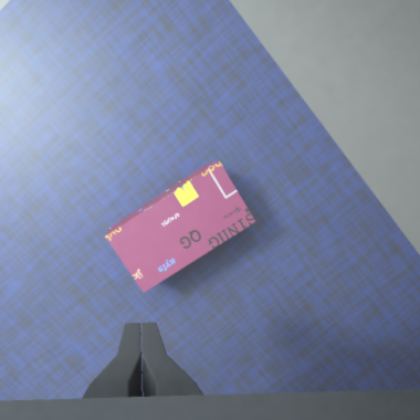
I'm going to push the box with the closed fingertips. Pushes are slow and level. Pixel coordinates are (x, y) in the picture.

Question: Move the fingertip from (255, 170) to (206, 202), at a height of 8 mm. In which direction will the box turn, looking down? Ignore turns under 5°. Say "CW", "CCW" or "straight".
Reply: straight
